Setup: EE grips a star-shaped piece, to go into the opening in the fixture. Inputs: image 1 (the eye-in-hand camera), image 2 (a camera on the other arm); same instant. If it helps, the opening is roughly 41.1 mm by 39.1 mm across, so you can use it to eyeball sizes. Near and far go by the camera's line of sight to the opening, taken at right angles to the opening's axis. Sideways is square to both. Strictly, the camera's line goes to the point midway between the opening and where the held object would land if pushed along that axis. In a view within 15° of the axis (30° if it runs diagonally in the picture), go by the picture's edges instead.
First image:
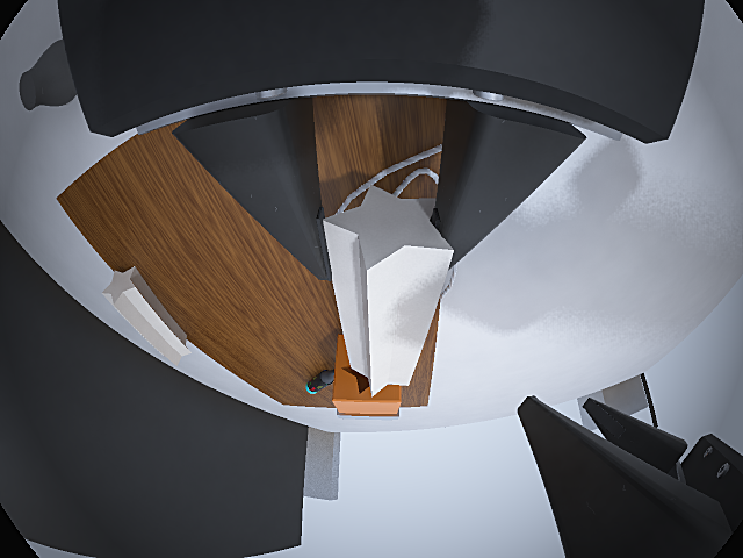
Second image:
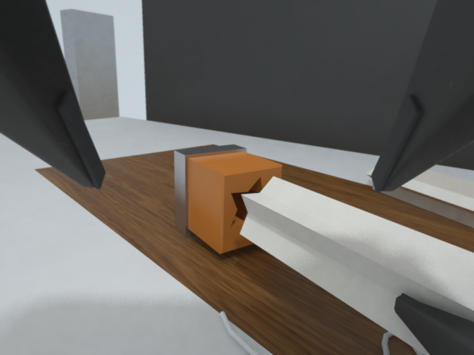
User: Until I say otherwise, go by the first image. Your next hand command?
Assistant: Move the star-shaped piece 9.4 mm to the left and 8.4 mm further from the camera. Then guide it straight in.
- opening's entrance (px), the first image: (369, 368)
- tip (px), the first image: (382, 368)
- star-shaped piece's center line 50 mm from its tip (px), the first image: (384, 335)
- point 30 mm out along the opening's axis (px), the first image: (368, 353)
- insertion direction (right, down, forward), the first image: [-0.01, 0.65, 0.76]
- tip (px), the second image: (263, 209)
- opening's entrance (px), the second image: (251, 206)
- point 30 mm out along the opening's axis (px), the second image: (280, 221)
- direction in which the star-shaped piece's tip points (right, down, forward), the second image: [-0.57, -0.25, 0.78]
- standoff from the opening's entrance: 24.1 mm
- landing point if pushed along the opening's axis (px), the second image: (240, 197)
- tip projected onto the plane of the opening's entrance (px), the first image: (381, 379)
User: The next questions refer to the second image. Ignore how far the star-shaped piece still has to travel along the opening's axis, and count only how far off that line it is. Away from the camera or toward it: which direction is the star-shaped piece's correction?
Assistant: Away from the camera.
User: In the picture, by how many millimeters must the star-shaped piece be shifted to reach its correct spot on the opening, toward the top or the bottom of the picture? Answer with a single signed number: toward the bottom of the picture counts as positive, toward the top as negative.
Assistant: +2.0 mm
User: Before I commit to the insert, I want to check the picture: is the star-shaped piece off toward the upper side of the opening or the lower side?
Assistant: It's off toward the upper side in the picture.
